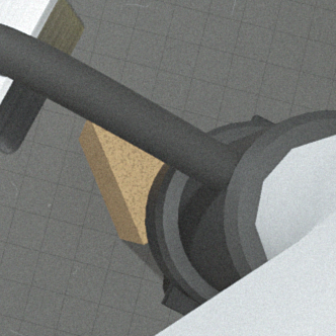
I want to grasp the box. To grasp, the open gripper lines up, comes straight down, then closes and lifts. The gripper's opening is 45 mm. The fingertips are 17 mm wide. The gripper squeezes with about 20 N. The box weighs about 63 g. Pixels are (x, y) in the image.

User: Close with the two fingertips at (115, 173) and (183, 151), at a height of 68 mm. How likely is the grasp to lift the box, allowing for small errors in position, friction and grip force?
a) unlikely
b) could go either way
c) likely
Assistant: a
